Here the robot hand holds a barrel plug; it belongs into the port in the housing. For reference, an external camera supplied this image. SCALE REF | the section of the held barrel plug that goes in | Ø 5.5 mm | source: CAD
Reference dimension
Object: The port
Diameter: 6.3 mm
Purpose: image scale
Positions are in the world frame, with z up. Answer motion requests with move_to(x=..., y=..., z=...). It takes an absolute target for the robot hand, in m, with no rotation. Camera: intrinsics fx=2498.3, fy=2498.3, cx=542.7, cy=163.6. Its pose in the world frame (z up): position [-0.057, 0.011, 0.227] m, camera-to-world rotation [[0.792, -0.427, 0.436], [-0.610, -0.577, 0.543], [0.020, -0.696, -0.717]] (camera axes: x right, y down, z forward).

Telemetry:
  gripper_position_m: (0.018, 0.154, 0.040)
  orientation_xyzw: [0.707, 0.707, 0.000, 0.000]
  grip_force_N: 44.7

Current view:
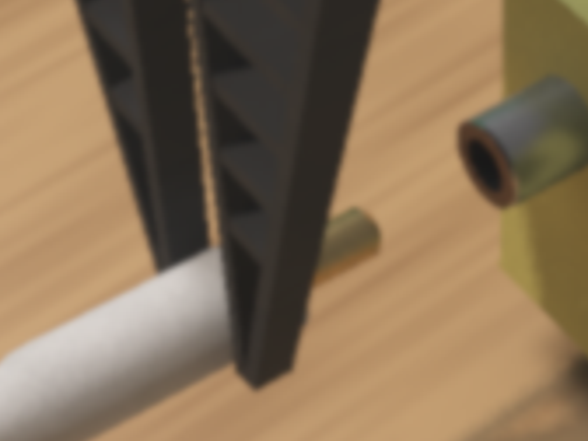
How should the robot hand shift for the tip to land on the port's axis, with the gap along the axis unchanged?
move_to(x=0.018, y=0.154, z=0.040)
